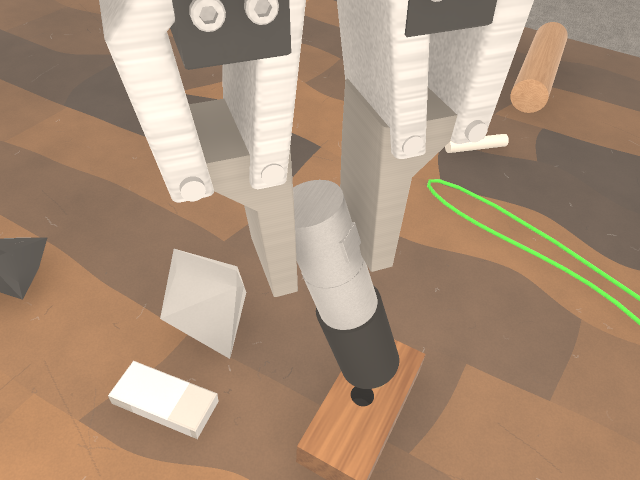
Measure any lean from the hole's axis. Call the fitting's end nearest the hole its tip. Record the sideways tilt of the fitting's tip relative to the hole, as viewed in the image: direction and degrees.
Right, 18°
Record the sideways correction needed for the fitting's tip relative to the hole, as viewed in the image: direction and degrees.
Left, 18°
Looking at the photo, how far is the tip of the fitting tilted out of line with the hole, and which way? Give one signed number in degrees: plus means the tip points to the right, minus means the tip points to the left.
18°
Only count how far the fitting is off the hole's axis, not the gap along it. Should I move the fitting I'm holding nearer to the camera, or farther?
I should move it farther.
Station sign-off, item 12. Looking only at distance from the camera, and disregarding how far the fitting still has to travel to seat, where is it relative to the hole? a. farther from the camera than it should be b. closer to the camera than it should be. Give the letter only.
b
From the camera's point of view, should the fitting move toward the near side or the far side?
Toward the far side.
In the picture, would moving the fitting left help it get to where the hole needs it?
Yes
